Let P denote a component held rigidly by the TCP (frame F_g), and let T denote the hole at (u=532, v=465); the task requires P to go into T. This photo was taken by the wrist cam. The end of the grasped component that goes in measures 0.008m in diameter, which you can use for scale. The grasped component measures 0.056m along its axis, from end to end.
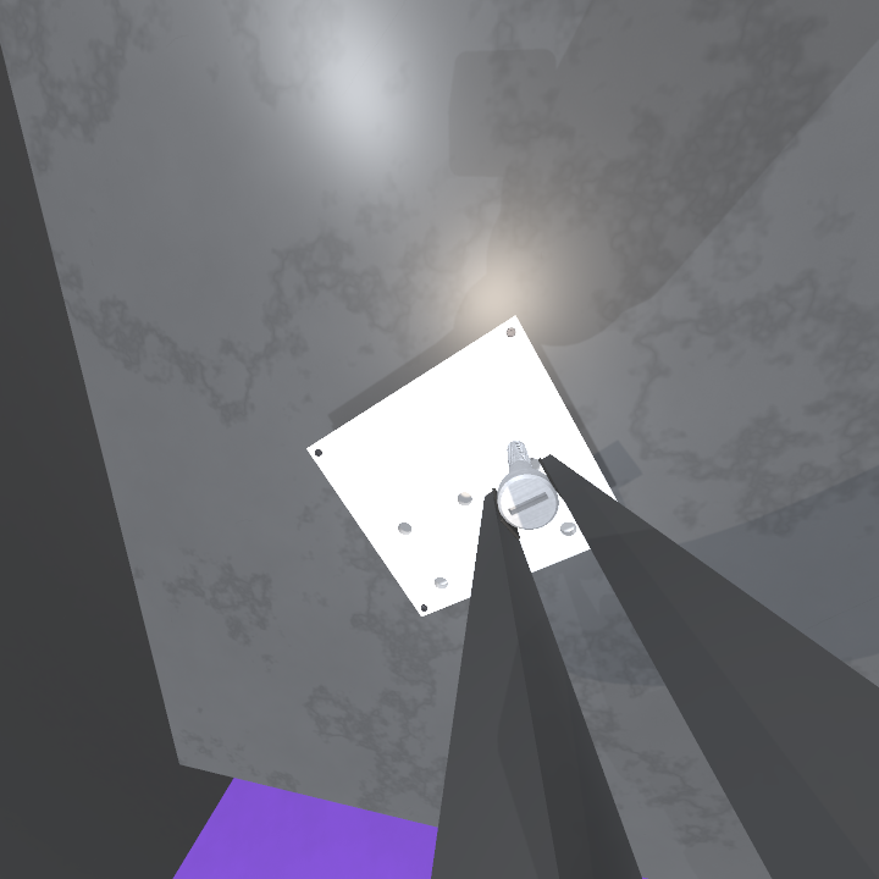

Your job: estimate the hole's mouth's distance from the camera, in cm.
17.5 cm

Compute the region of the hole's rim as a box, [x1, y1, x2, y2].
[523, 458, 540, 473]

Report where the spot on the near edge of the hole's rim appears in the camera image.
(529, 458)

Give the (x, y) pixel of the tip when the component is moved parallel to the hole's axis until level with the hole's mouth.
(512, 432)

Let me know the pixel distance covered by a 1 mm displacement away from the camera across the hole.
1.9

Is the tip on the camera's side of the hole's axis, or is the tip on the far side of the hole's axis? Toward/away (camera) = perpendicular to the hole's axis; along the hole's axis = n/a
camera's side

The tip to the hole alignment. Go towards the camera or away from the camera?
away

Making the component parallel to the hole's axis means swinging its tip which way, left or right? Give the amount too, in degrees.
0 degrees

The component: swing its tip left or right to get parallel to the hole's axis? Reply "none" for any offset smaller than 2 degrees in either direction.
none

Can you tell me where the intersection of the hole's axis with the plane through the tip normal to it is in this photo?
(540, 488)

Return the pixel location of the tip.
(516, 449)

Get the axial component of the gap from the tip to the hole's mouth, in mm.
29.7

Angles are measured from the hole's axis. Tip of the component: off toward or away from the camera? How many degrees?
Away, 2°
